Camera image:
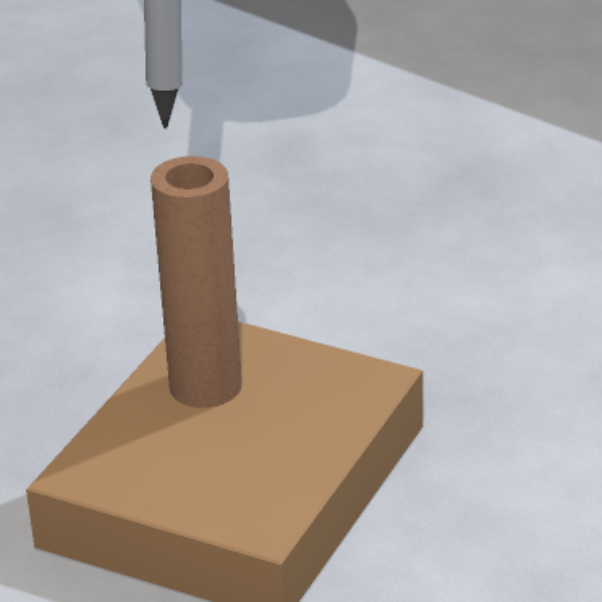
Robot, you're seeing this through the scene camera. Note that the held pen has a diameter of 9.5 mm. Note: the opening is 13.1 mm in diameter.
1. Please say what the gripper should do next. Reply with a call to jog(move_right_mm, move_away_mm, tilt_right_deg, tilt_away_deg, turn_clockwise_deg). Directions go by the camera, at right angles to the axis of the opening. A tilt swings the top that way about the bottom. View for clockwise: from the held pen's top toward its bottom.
jog(5.4, 0.6, -3, -9, 0)
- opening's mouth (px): (189, 176)
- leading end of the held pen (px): (165, 128)
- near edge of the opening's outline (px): (190, 189)
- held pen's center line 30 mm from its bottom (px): (162, 21)
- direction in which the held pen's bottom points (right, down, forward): [-0.07, 0.88, 0.46]
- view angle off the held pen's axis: 68 degrees
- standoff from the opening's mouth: 16.1 mm
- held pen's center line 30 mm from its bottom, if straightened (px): (157, 29)
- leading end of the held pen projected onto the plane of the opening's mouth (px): (169, 178)
